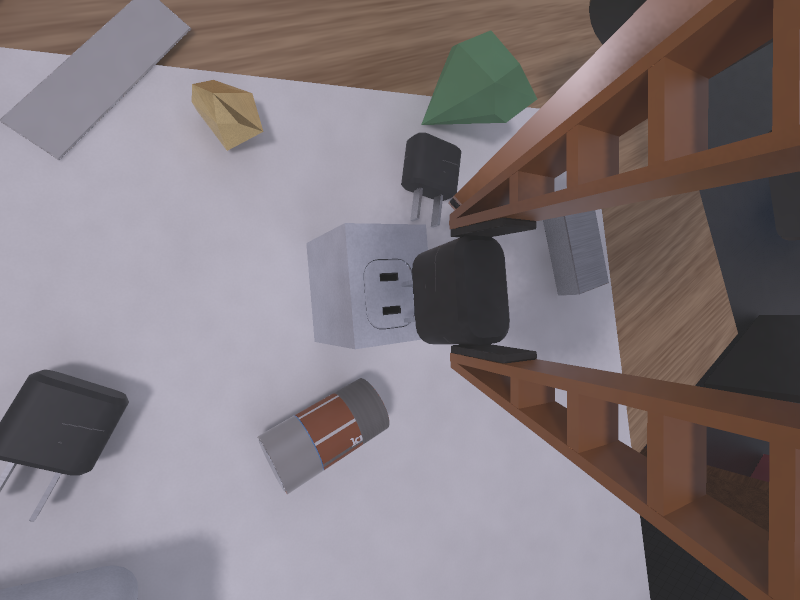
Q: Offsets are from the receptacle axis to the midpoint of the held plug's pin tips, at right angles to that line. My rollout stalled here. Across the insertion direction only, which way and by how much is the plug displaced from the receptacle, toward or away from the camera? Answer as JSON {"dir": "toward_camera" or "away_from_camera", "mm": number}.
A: {"dir": "away_from_camera", "mm": 1.3}
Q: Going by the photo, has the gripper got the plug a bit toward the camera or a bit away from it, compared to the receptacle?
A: A bit away from the camera, 1.3 mm.
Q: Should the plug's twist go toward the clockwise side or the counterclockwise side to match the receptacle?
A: counterclockwise
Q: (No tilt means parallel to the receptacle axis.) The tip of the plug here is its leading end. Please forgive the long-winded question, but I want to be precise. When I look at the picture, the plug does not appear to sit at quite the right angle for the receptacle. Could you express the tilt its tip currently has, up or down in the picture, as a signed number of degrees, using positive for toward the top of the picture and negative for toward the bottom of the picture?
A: -4°
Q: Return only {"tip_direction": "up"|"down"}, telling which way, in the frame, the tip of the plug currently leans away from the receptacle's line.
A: {"tip_direction": "down"}
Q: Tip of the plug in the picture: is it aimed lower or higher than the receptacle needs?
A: lower
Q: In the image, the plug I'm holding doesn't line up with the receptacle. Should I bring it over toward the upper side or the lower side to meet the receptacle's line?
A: upper
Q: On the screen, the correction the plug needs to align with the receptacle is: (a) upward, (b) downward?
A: (a) upward
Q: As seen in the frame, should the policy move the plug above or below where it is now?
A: Above
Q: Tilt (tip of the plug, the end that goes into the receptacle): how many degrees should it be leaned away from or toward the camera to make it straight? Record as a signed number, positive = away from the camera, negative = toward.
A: -3°
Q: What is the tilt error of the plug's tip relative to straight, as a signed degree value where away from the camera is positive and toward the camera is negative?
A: +3°
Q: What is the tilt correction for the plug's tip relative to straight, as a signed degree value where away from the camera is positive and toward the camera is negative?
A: -3°
